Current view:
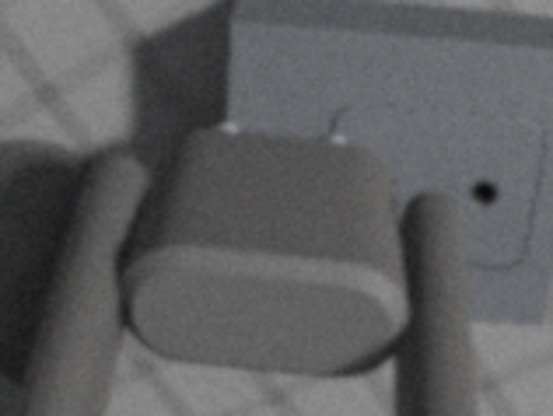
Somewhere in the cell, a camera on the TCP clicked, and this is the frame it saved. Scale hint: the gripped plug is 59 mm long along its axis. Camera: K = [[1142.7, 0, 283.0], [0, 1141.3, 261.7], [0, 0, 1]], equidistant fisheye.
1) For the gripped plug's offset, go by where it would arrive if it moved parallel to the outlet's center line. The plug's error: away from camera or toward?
Toward the camera.
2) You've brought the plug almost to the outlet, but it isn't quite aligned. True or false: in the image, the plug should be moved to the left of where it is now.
False
